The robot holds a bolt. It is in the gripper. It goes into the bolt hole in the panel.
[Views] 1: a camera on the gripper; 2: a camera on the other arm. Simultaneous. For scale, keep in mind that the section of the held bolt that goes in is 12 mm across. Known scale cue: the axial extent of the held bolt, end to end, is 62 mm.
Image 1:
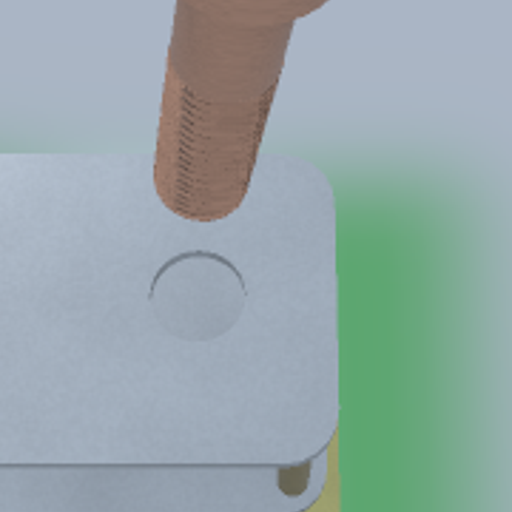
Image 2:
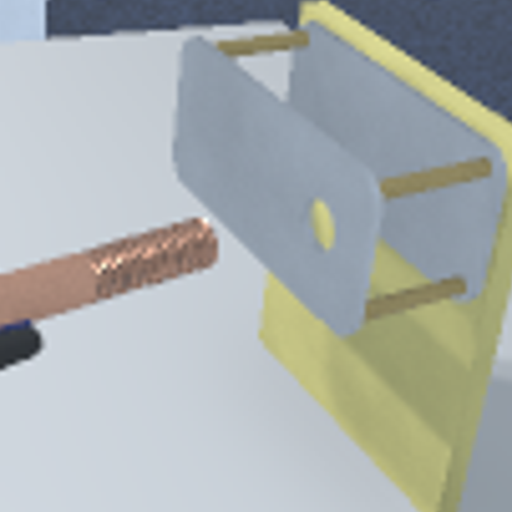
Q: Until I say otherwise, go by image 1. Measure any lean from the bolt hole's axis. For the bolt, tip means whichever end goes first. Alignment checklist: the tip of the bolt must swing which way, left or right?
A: right
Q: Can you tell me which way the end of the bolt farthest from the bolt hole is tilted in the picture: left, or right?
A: Right
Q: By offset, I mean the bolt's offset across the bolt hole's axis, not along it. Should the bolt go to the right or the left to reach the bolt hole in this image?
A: The left
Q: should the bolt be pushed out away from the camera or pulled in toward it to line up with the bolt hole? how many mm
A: pulled in toward the camera, 3.7 mm
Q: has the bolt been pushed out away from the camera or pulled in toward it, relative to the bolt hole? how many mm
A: pushed out away from the camera, 3.7 mm
